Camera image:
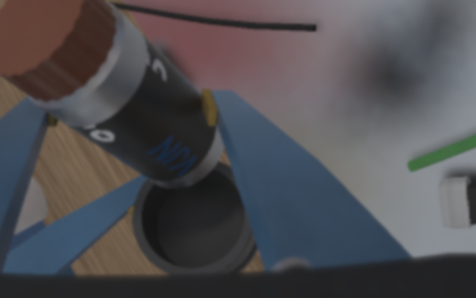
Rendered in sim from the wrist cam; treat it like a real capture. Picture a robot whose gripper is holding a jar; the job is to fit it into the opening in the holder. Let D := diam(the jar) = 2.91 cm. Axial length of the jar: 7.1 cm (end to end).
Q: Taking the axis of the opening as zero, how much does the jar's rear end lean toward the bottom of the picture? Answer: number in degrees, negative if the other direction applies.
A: -9
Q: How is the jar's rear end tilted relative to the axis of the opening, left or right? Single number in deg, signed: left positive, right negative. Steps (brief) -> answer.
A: Leading end at (184, 145)
50 mm back along its center line: (88, 66)
If it were straight, that would be at (146, 84)
The difference has a component of 61.9 px left
At about 4.21 px/mm, that's 61.9 / 4.21 = 14.7 mm
Its rear end leans asin(14.7 / 50) = 17° that way, so its leading end points right
Answer: 17
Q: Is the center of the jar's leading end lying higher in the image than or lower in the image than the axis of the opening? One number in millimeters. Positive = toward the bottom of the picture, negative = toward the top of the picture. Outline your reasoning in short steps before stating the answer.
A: Leading end at (184, 145), opening at (192, 215)
Gap along the axis ≈ 8.9 mm
Pushed straight in, it lands at (189, 153)
Its miss has a component of 63.1 px toward the top of the picture
Scale that way ≈ 3.08 px/mm
Offset = 63.1 / 3.08 = 20.5 mm
Answer: -20.5
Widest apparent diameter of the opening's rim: 105 px
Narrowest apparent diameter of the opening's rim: 101 px
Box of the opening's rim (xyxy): [141, 165, 244, 267]
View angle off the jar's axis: 36°
